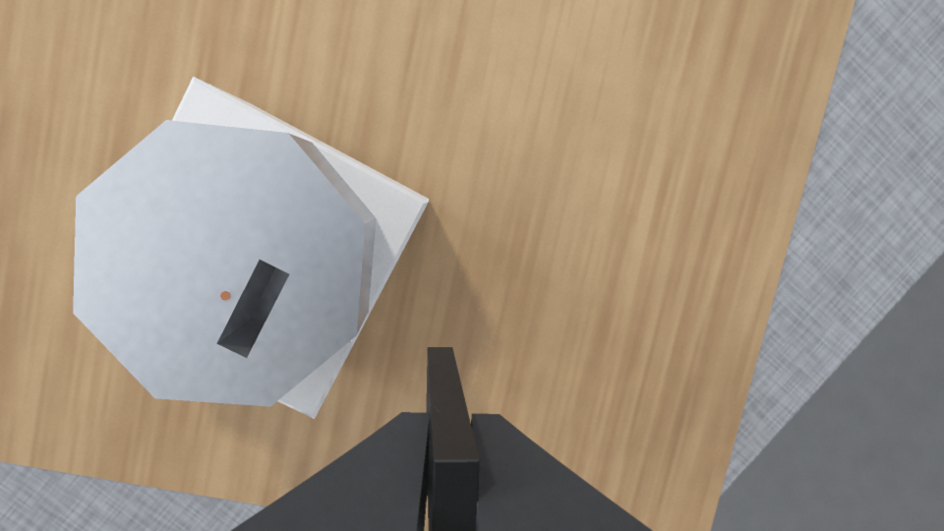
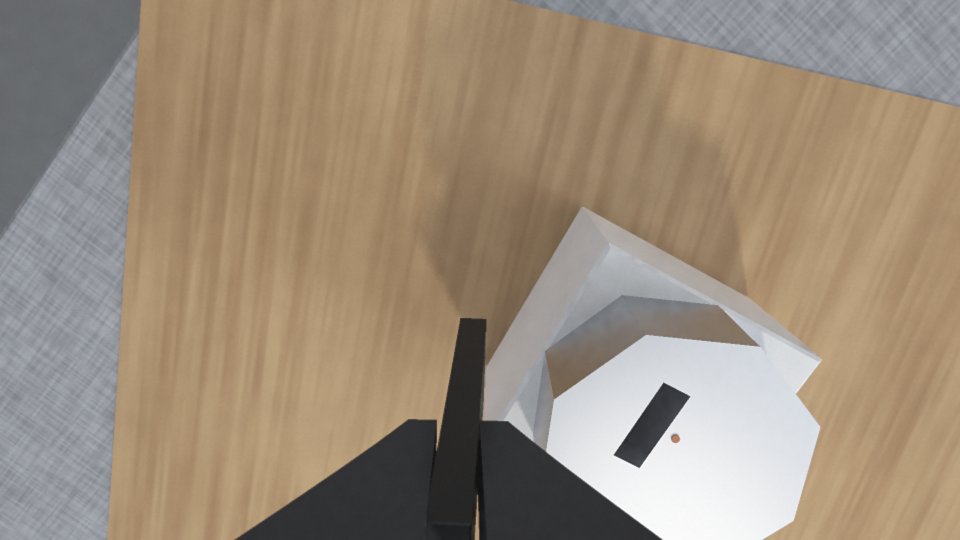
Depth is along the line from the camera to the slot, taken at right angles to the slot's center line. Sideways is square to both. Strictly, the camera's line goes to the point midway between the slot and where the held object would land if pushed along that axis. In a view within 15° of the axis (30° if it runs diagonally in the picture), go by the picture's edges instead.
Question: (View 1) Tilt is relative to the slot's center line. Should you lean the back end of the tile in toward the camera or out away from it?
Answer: away
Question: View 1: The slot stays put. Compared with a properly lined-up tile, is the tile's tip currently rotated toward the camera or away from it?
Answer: The tip is rotated 2.1° away from the camera.
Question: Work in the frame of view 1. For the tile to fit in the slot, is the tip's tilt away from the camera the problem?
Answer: Yes
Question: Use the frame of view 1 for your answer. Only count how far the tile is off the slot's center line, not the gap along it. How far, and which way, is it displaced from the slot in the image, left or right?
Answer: 43.3 mm right
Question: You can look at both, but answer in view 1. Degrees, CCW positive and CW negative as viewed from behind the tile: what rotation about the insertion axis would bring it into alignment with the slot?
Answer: -26.6°
